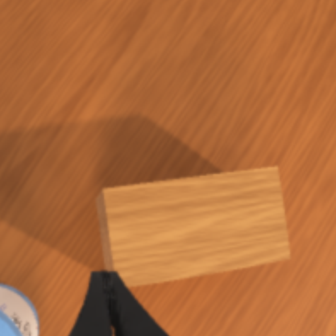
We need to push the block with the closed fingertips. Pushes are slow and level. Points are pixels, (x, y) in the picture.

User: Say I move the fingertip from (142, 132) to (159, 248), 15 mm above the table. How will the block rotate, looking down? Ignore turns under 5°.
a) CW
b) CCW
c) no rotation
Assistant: b
